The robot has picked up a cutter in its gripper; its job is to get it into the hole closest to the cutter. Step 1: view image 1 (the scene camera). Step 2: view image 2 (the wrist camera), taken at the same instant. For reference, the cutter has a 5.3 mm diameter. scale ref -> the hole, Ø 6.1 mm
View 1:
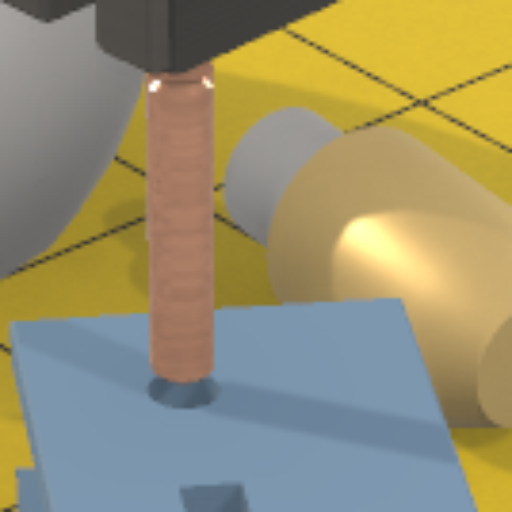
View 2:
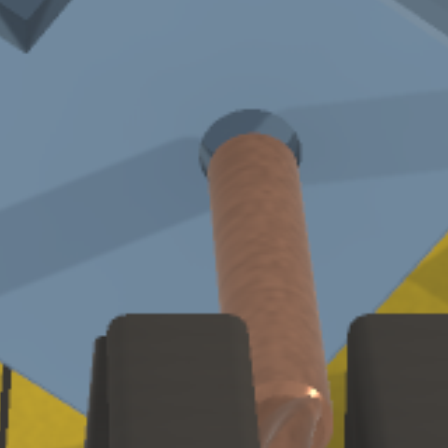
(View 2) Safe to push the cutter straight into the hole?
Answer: Yes. It's lined up and straight, so slide it straight in.
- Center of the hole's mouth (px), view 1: (184, 389)
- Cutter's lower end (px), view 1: (182, 370)
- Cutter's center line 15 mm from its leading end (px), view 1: (180, 202)
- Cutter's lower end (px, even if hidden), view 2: (252, 168)
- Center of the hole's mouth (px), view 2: (250, 154)
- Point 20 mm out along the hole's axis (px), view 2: (272, 347)
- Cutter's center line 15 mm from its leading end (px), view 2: (269, 311)
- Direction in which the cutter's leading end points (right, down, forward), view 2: [0.01, -0.34, 0.94]
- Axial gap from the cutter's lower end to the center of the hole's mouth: 2 mm
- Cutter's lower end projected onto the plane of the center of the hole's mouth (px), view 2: (250, 152)
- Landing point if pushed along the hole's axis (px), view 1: (182, 390)
